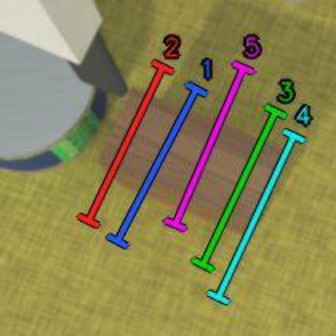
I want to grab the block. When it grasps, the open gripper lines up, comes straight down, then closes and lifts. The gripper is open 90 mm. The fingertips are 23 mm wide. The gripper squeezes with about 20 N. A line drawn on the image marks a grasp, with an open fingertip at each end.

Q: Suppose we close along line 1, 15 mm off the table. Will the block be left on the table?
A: No.
